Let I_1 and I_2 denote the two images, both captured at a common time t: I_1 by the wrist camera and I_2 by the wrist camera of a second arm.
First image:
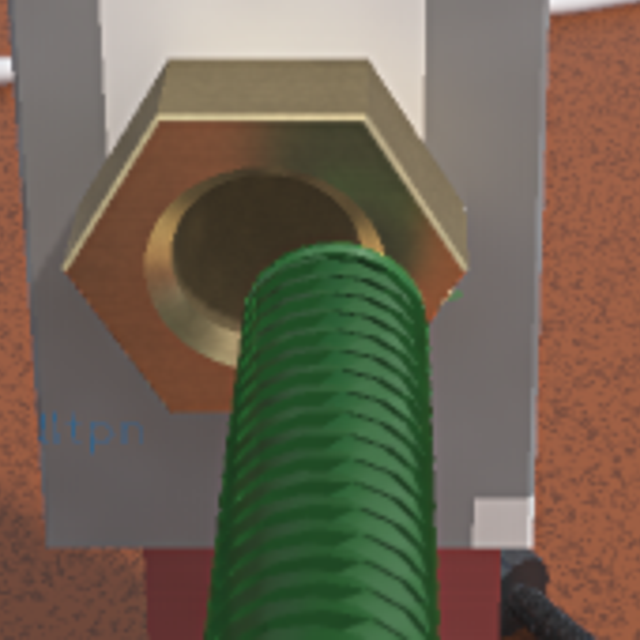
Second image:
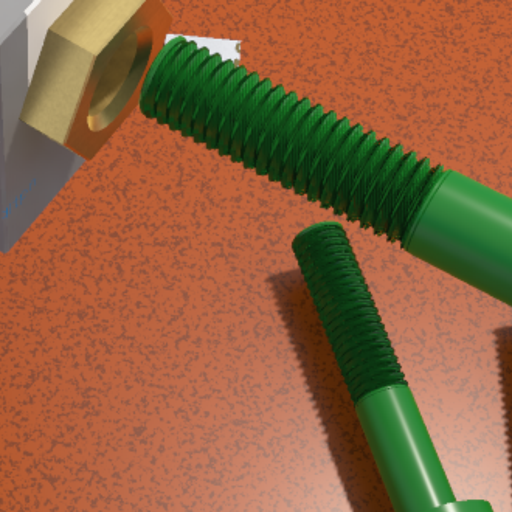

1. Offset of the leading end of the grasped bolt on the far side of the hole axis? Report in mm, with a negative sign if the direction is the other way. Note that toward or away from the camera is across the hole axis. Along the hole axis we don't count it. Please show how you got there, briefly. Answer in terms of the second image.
The second image: tip at (161, 75), hole at (120, 79)
The first image: tip at (335, 319), hole at (265, 270)
Let g be the gap along the axis, d the offset away from the second image's camera, and s the offset downward in the second image
s ≈ -4.1 mm
In the second image it looks 5.9 mm out along the axis: 0.95 g + 0.32 d = 5.9
In the first image it looks 6.3 mm across the axis (right is positive): 0.66 d - 0.75 s = 6.3
Solving: g = 4.6 mm, d = 4.9 mm
=> 4.9
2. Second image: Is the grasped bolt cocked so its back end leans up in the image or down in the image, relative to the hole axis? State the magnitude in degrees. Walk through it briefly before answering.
Tip at (161, 75)
50 mm back along its center line: (411, 201)
If it were straight, that would be at (406, 211)
The difference has a component of 10.5 px up in the image
At about 6.07 px/mm, that's 10.5 / 6.07 = 1.7 mm
Its back end leans asin(1.7 / 50) = 2° that way, so its tip points down in the image
=> 2° up
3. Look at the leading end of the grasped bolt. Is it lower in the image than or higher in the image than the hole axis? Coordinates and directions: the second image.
Higher
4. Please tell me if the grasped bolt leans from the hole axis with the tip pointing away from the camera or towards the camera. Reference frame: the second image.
Away
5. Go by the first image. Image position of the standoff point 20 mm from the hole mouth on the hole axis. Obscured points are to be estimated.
(249, 424)
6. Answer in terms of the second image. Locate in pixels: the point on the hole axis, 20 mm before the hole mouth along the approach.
(216, 133)
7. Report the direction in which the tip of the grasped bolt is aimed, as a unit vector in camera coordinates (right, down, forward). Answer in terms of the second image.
[-0.82, -0.49, 0.29]
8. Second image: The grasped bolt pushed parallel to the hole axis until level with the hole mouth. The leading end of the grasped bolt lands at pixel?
(139, 63)
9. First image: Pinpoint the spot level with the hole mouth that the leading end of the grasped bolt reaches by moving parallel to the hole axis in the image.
(336, 286)
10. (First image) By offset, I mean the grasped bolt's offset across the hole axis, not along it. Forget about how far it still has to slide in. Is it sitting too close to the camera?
No
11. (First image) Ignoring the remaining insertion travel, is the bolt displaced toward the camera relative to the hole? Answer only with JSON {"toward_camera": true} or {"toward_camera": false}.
{"toward_camera": false}
